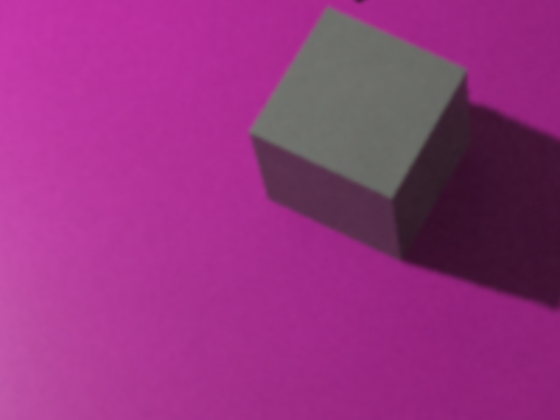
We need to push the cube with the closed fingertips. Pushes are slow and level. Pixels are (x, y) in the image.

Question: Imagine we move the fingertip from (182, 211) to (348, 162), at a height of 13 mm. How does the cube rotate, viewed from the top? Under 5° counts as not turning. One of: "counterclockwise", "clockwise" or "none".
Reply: none
